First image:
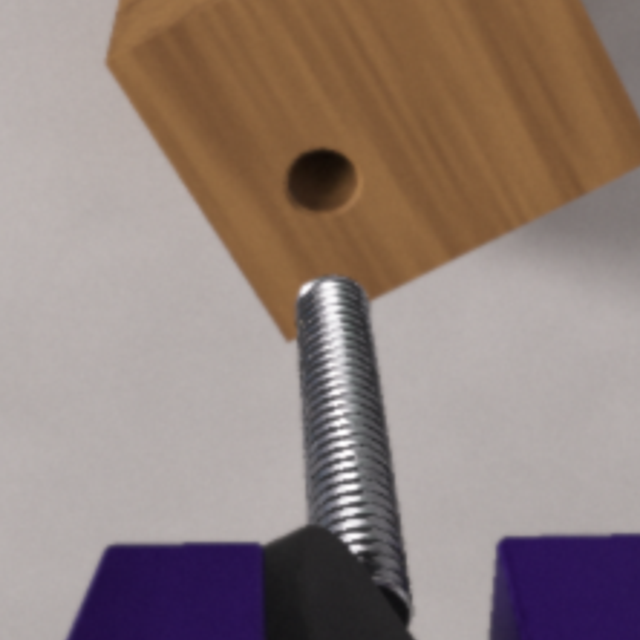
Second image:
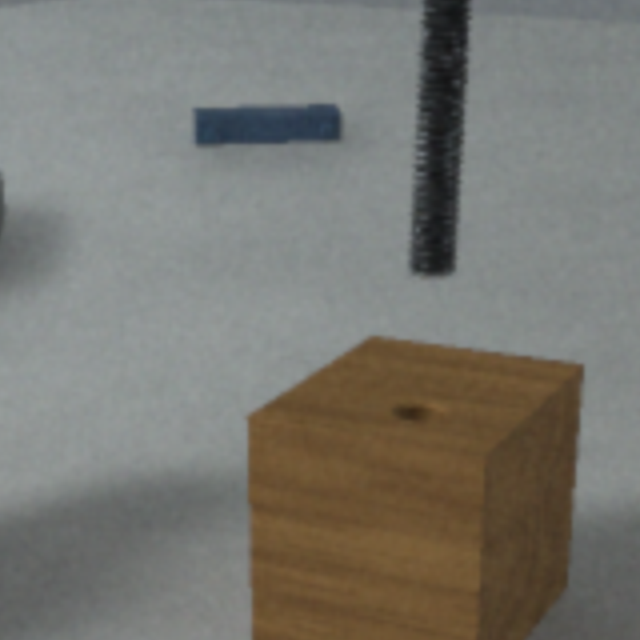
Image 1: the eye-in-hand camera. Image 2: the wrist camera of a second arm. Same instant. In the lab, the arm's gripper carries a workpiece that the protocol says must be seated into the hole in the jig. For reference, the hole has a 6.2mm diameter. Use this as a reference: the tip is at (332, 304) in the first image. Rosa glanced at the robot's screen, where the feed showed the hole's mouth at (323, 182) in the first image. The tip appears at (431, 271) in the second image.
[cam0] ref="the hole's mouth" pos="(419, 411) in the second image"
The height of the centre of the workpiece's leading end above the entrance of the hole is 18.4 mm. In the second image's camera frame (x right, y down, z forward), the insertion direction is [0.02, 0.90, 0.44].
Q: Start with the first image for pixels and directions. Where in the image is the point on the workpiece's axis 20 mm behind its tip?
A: (348, 466)

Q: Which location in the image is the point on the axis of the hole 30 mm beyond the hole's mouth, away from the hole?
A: (344, 365)

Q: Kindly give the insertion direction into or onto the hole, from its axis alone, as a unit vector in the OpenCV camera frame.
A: [-0.08, -0.40, 0.91]

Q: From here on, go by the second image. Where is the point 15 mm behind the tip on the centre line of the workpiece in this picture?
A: (438, 145)

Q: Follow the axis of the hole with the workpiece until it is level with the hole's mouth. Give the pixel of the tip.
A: (427, 416)

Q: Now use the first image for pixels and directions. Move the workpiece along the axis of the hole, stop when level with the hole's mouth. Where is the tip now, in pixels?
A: (320, 201)

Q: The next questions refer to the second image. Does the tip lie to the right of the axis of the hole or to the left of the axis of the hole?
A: right

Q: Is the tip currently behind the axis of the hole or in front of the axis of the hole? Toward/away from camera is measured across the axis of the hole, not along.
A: in front

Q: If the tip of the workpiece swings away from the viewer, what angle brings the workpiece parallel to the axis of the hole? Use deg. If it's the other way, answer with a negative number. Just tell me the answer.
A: -2

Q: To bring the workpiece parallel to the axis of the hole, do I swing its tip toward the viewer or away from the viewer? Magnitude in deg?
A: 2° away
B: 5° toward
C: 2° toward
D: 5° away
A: C

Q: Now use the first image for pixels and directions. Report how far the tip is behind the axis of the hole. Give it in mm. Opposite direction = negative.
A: 1.8

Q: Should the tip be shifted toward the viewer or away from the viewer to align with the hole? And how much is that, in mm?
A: 1.8 mm toward
